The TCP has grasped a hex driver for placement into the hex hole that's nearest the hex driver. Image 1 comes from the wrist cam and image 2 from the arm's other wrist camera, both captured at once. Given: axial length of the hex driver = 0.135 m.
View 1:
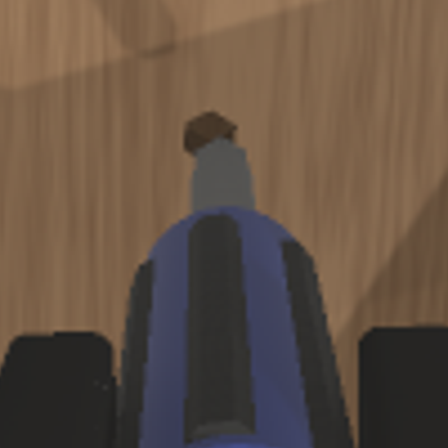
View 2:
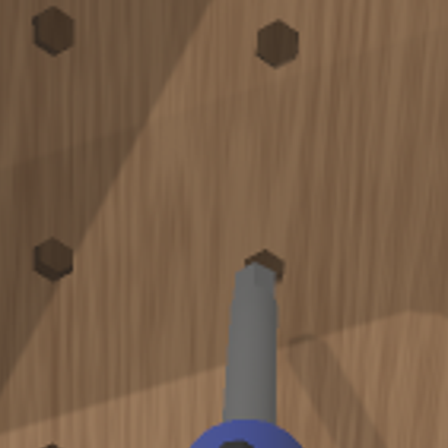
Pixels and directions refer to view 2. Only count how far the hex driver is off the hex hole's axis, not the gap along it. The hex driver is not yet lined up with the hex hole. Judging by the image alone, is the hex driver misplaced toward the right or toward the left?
Toward the left
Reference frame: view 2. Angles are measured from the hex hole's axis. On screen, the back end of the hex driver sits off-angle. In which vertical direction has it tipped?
Down
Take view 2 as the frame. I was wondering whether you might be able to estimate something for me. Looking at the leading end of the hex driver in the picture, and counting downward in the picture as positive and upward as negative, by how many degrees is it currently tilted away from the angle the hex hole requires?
-11°
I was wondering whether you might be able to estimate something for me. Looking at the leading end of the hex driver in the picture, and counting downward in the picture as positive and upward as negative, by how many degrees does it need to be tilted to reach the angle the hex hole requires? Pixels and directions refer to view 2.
+11°
